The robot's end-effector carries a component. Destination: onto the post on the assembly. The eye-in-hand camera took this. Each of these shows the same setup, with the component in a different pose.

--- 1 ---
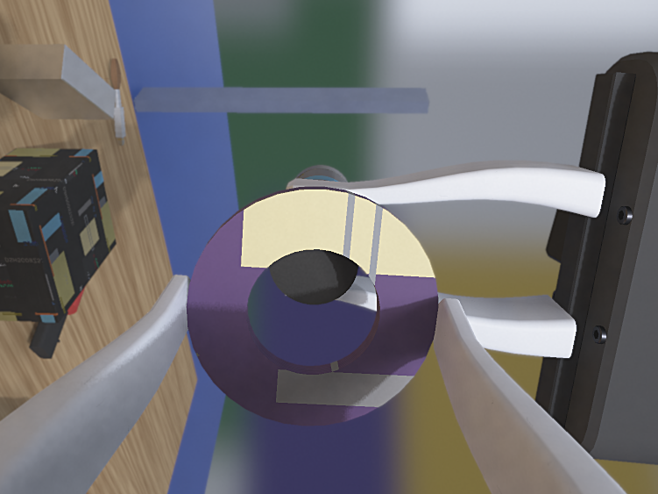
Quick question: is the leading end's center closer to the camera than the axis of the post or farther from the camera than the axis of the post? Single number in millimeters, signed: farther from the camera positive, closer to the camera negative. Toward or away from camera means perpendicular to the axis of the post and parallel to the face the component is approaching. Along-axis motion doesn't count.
6.2

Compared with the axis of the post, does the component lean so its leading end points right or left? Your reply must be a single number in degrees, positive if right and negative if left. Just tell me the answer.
-4.9
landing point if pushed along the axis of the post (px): (314, 285)

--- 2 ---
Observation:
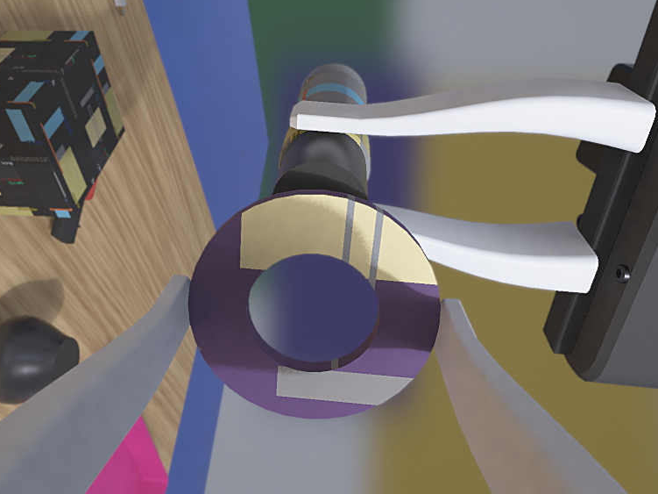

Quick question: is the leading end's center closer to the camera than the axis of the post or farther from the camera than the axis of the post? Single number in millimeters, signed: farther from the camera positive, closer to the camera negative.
19.2

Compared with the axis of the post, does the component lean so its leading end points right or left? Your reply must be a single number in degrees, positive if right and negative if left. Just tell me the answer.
-0.7
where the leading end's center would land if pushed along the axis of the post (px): (316, 273)
